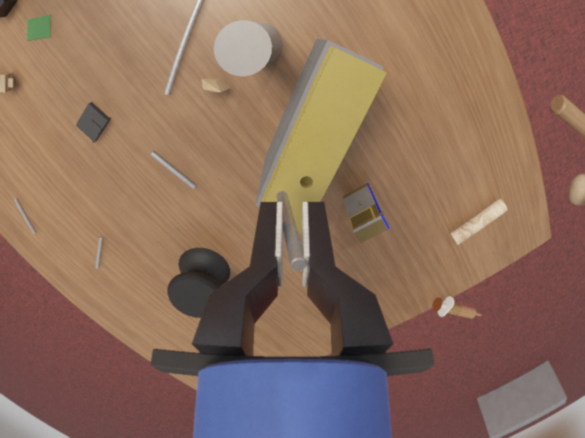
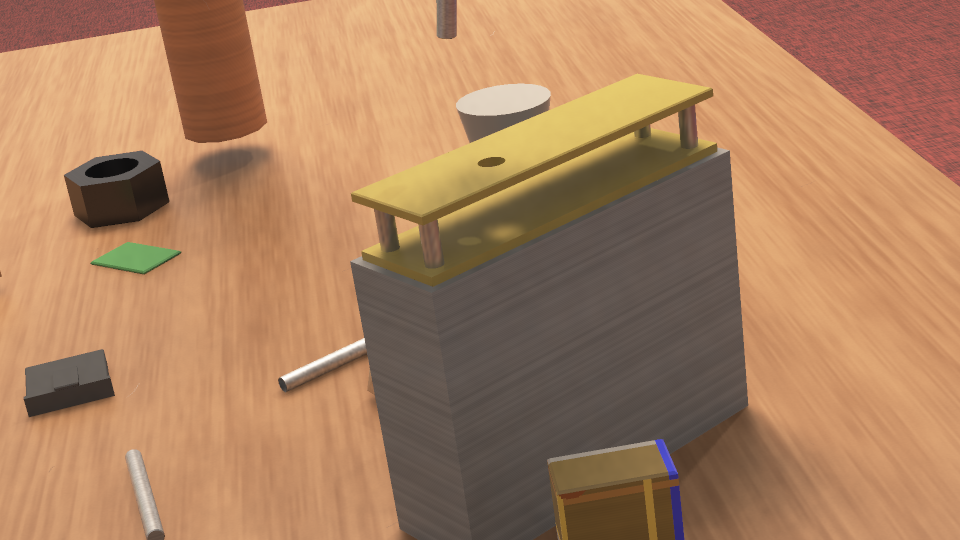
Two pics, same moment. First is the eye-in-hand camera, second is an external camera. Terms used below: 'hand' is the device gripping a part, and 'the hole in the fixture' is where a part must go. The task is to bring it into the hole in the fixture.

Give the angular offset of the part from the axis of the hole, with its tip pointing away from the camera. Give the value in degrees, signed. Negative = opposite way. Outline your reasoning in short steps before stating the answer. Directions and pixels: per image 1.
If it were straight, the part would be seen about 28° from end-on
It's seen about 26° from end-on
Its tail end leans 28 - 26 = 2° nearer to the camera, so its tip points further from the camera
Answer: 2
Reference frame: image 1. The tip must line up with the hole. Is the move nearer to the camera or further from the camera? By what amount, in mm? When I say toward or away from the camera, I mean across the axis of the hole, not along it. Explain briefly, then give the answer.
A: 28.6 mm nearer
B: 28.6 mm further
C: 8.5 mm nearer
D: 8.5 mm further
Image 1: tip at (281, 195), hole at (306, 182)
Image 2: tip at (446, 36), hole at (491, 161)
Let g be the gap along the axis, d the offset away from image 1's camera, and s the offset to the right in image 1
s ≈ -12.4 mm
In image 1 it looks 5.2 mm out along the axis: 0.44 g + 0.9 d + 0.07 s = 5.2
In image 2 it looks 33.8 mm out along the axis: 0.94 g - 0.3 d - 0.16 s = 33.8
Solving: g = 31.1 mm, d = -8.5 mm
Answer: D
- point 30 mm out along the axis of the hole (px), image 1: (308, 209)
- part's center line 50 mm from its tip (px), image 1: (297, 262)
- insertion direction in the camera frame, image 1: [0.00, -0.53, 0.84]
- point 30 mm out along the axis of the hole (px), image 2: (475, 51)
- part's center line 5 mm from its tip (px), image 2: (446, 17)
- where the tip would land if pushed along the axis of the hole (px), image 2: (463, 148)
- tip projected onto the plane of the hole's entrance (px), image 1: (283, 168)
